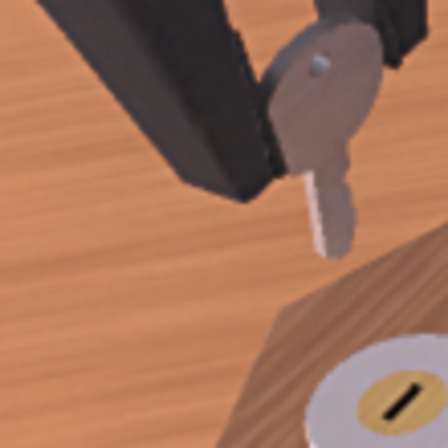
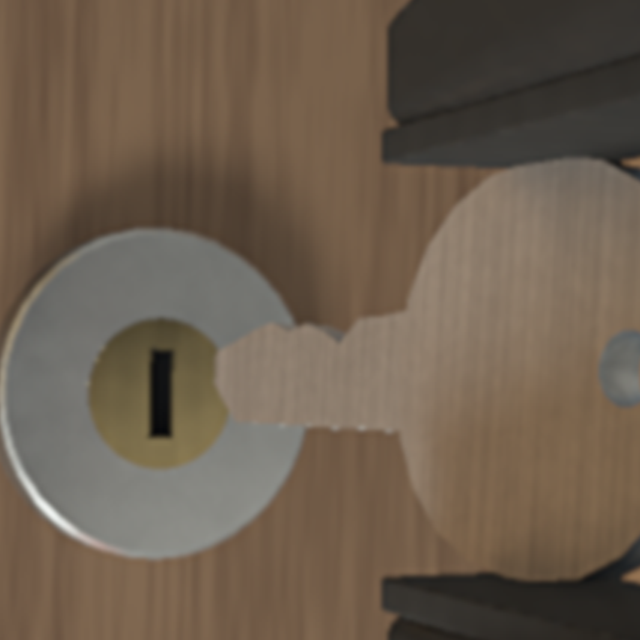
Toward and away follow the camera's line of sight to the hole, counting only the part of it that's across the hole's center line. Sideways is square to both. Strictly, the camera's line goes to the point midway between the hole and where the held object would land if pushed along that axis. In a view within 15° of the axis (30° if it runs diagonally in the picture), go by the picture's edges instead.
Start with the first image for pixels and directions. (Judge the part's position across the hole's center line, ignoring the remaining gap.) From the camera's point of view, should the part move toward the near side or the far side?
Toward the near side.

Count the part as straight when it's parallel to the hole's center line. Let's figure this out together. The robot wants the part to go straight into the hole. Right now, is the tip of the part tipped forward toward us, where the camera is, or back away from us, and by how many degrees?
Back away from us, 8 degrees.

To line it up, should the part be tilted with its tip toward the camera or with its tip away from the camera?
Tilt it 8° with its tip toward the camera.

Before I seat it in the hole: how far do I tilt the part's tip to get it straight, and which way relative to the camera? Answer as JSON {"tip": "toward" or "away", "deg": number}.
{"tip": "toward", "deg": 8}

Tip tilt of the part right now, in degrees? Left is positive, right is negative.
+6°

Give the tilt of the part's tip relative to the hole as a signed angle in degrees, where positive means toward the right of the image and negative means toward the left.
-6°

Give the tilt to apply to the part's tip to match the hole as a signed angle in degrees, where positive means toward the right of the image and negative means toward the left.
+6°

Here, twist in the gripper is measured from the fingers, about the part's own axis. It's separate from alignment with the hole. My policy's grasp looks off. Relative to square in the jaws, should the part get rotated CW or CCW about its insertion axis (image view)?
CCW

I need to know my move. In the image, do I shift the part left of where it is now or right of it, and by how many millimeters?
Right of it, 1.3 mm

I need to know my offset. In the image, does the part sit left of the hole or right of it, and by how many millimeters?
Left of it, 1.3 mm
